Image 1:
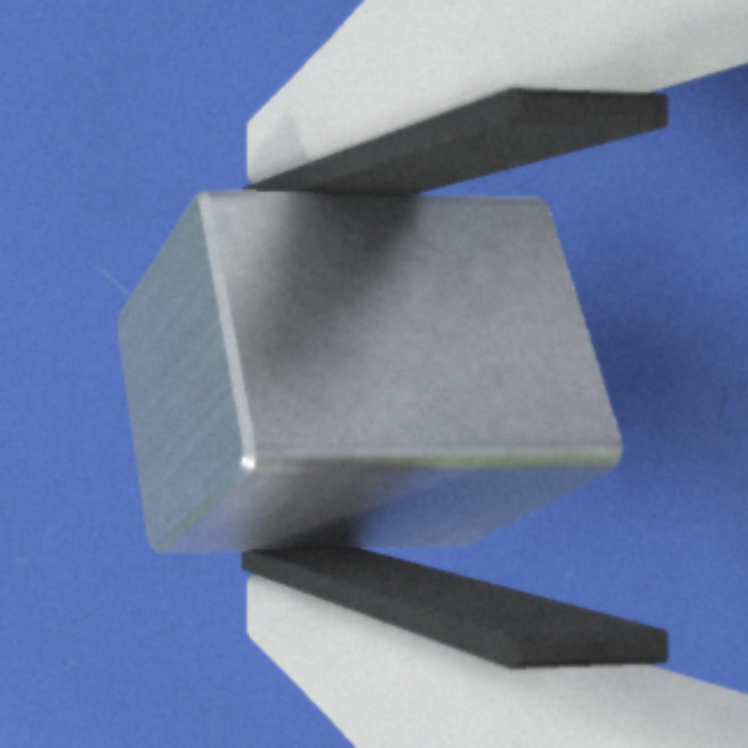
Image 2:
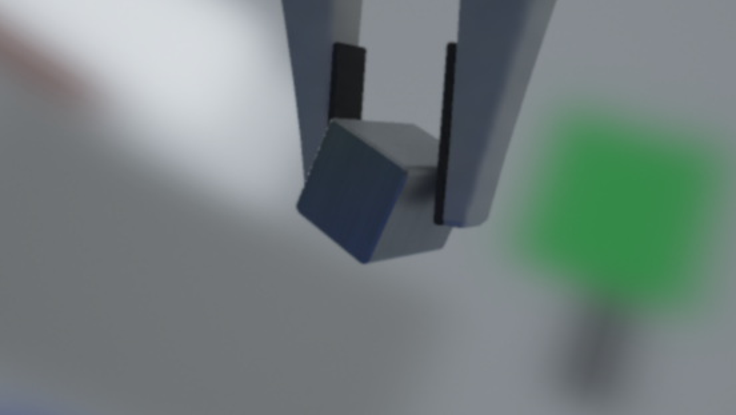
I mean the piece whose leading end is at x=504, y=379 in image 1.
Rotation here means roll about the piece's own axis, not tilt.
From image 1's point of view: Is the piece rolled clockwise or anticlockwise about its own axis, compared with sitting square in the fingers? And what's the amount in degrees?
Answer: anticlockwise, 24 degrees
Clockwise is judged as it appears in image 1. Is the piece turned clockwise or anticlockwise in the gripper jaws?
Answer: anticlockwise
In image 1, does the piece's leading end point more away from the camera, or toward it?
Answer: away
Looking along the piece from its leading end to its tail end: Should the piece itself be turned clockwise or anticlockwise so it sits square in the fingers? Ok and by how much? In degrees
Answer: anticlockwise, 24 degrees
